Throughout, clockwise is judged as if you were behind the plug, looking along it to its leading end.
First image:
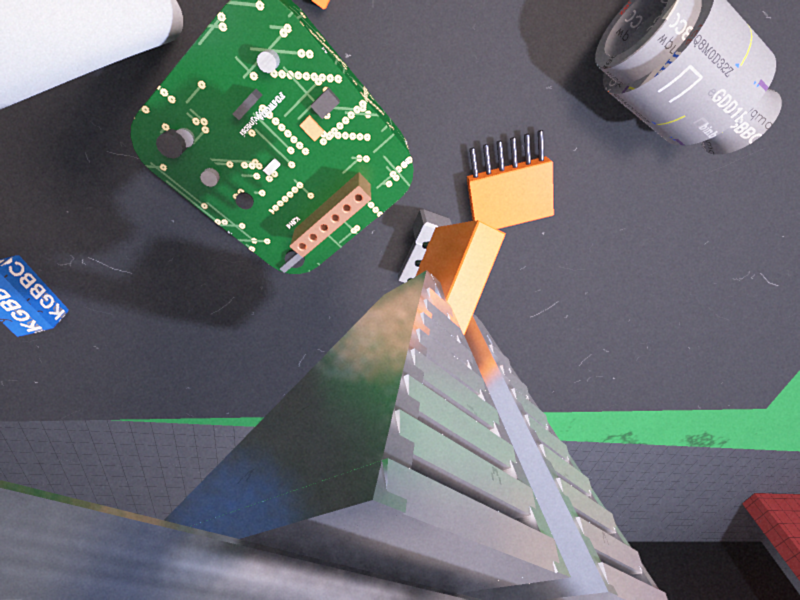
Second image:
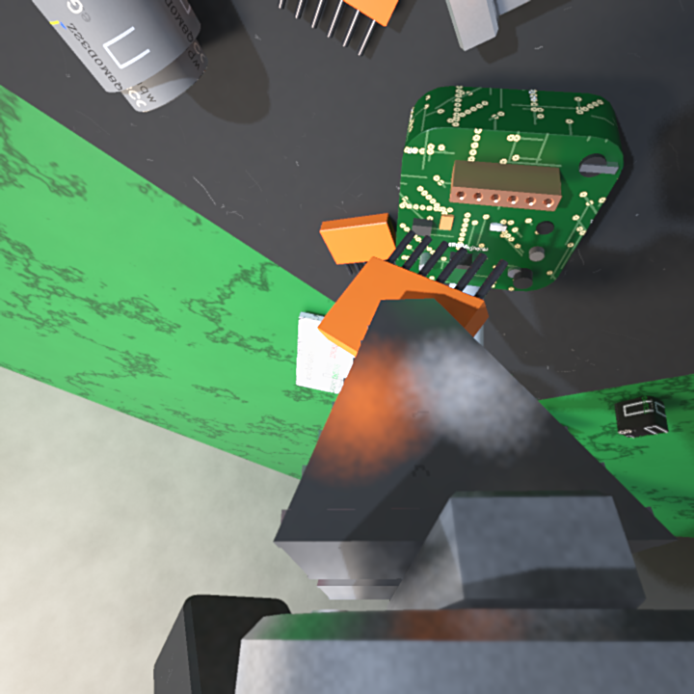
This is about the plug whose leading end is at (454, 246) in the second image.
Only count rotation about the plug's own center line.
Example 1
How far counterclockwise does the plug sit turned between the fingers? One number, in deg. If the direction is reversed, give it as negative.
+15
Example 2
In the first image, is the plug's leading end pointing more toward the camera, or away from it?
away
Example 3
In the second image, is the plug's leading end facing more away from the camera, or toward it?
away
